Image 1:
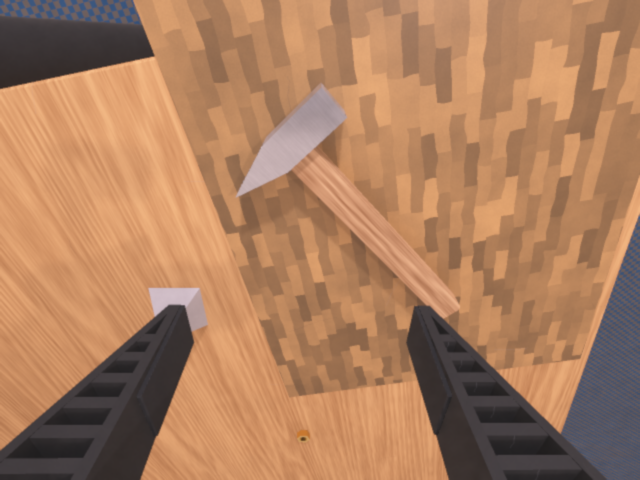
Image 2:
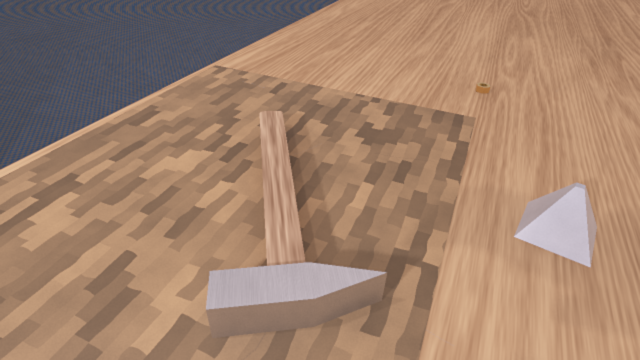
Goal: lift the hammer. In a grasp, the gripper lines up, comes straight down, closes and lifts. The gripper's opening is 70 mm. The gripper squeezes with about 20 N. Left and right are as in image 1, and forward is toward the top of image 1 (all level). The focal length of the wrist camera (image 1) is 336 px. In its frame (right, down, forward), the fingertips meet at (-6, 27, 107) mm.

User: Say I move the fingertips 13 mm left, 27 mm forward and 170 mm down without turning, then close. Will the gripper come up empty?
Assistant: Yes

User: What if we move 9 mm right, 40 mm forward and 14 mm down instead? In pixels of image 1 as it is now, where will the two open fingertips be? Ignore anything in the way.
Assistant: (209, 189) and (448, 191)

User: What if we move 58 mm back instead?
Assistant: (218, 426) and (390, 425)
